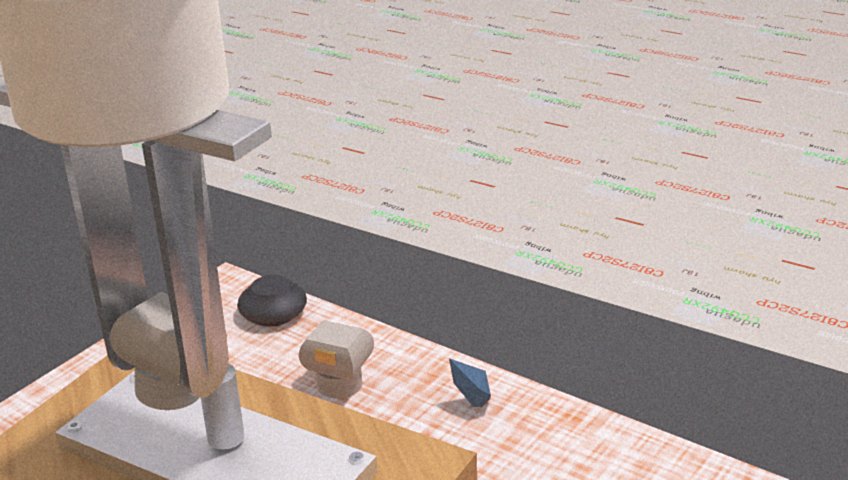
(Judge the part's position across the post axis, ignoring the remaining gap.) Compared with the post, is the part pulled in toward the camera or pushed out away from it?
Pulled in

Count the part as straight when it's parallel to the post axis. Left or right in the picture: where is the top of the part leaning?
Right

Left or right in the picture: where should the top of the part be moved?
Left

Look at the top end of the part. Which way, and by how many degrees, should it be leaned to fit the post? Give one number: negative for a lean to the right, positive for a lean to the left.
+8°

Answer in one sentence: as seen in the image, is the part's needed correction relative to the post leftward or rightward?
Its needed correction is rightward.
